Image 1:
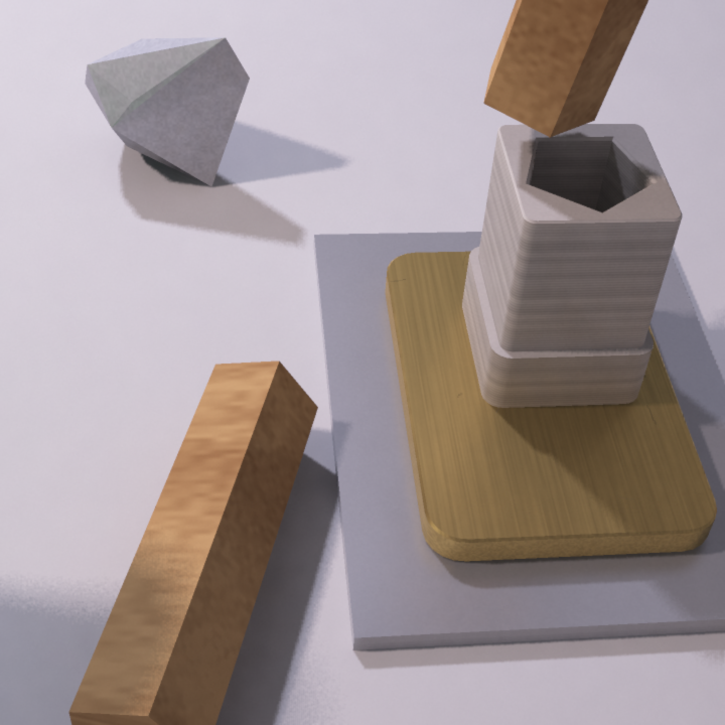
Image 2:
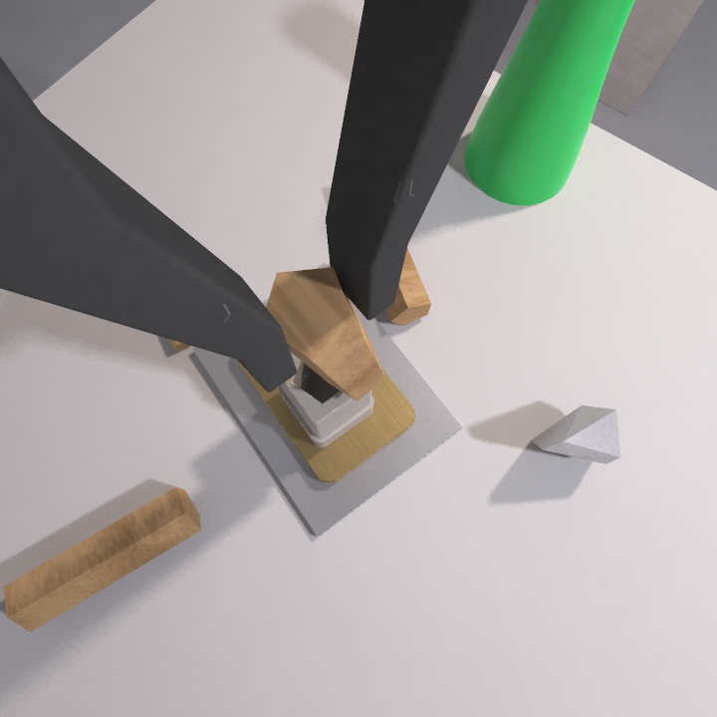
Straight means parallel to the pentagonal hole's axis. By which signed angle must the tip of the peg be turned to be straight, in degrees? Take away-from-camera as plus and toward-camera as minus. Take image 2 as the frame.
-6°
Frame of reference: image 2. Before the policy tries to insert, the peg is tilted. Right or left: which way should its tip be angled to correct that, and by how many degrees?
Left, 10 degrees
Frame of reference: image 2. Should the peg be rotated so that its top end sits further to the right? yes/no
yes
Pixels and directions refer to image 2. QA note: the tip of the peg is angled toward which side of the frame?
Right
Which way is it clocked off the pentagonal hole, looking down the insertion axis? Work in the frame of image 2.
Counterclockwise
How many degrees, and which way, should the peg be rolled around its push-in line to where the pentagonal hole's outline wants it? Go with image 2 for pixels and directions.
2° clockwise.
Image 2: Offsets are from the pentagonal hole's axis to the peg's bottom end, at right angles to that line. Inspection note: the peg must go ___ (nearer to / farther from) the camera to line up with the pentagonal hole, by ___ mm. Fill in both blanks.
Farther from, 3.5 mm
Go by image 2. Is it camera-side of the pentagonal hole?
Yes.
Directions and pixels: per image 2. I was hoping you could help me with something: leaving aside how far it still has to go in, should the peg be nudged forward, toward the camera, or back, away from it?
back
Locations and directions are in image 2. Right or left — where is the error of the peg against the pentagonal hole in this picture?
Right
